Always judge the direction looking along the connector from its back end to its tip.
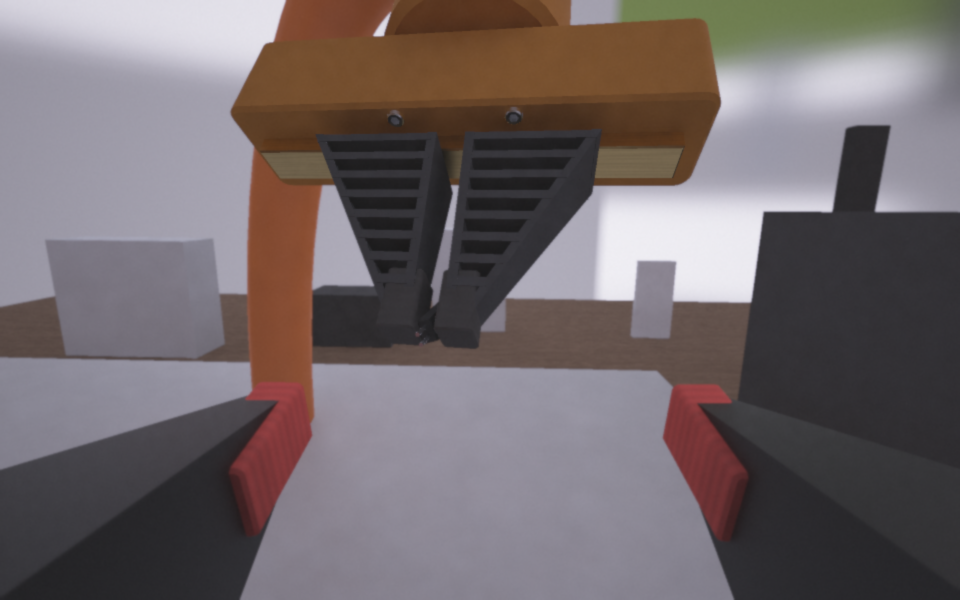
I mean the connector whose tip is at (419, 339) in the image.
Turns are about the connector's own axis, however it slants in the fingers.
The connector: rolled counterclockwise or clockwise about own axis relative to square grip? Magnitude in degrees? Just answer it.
clockwise, 18°
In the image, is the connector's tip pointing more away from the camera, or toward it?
toward
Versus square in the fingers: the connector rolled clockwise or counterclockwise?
clockwise
